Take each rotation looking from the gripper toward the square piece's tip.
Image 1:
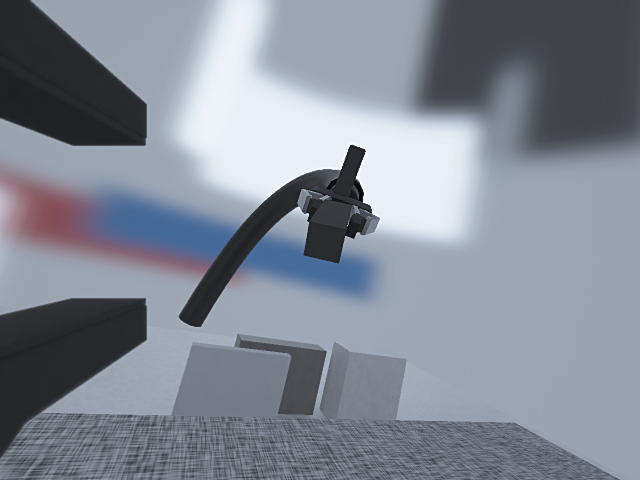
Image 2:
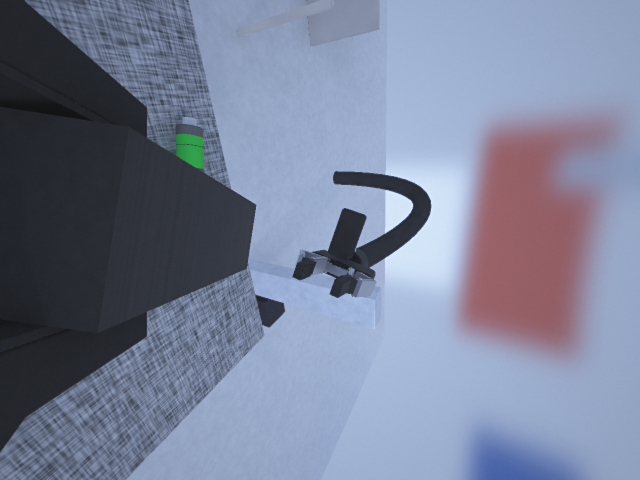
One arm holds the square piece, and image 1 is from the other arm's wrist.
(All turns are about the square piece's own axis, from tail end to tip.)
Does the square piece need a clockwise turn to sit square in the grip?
No
